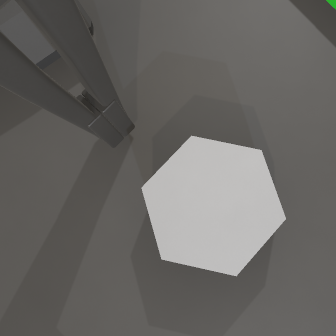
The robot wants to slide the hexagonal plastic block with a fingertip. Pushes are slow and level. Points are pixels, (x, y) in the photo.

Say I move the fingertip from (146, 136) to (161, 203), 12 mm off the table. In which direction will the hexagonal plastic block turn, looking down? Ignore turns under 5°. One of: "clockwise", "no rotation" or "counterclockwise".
counterclockwise
